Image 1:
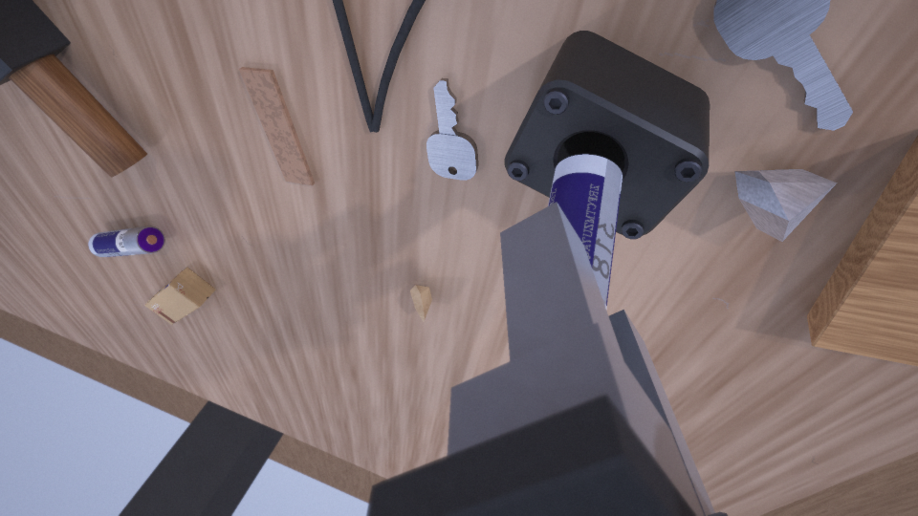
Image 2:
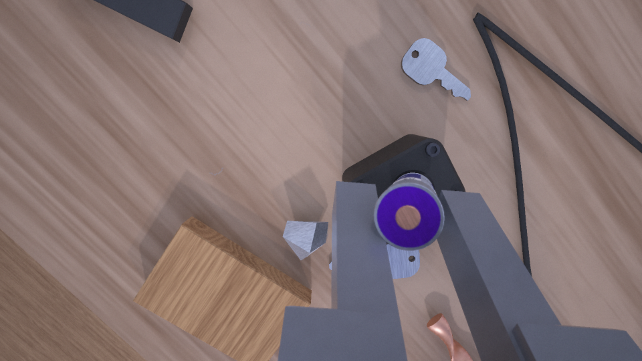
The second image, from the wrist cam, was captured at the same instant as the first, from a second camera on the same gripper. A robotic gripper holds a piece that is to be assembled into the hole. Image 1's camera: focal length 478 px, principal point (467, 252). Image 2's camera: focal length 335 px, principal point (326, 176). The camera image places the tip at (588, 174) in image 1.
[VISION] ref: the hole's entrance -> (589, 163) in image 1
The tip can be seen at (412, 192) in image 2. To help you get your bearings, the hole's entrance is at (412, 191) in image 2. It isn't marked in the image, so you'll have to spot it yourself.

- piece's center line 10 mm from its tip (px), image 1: (583, 204)
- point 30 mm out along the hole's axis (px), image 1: (568, 233)
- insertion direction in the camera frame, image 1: [0.34, -0.68, 0.65]
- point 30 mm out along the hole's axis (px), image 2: (434, 210)
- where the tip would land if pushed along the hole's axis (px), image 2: (410, 190)
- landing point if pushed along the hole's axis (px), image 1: (590, 166)

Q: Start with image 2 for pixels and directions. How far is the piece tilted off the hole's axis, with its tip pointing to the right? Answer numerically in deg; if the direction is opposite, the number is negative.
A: 16.5

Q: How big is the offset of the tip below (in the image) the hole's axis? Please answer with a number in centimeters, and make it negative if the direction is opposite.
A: -0.04

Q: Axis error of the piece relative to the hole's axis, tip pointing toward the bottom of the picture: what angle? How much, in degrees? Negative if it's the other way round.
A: 7.3

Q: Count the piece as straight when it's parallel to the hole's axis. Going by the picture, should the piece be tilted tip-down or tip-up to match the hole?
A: tip-up

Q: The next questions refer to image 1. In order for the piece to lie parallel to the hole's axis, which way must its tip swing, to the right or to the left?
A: right

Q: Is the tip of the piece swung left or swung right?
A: It's swung left.
